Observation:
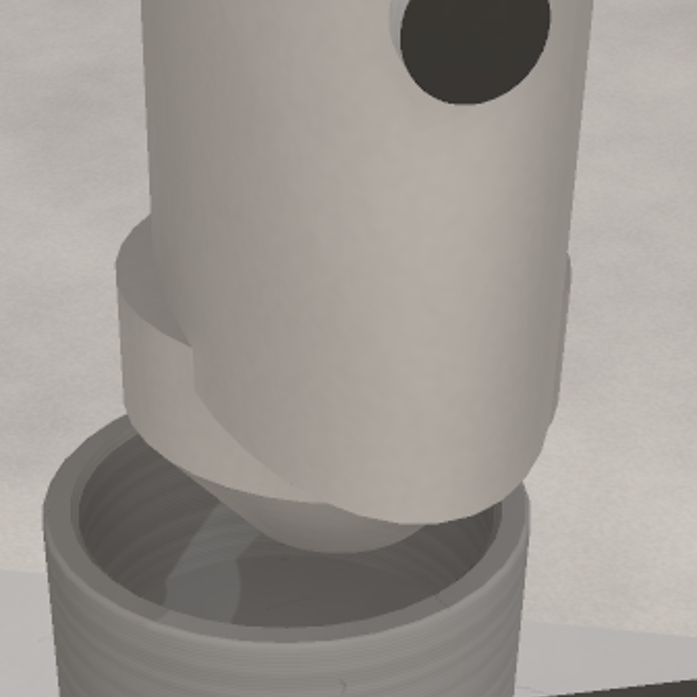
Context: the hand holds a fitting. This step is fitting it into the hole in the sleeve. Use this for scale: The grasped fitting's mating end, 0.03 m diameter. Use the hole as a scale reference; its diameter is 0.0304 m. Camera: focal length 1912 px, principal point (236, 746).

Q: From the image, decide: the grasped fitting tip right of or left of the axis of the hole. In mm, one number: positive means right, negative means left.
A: 4

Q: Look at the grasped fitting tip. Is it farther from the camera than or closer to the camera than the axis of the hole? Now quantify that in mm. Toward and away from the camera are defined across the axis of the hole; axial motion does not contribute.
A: 1 mm closer

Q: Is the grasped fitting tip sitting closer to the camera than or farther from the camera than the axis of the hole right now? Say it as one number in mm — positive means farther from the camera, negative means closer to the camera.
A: -1
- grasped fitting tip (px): (337, 498)
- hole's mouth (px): (285, 498)
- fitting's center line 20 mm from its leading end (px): (342, 240)
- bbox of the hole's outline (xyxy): [77, 393, 493, 622]
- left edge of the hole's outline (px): (78, 497)
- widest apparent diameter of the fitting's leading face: 191 px
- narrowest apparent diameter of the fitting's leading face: 105 px
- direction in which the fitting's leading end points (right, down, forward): [0.02, 0.76, 0.65]
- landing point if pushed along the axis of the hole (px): (337, 507)
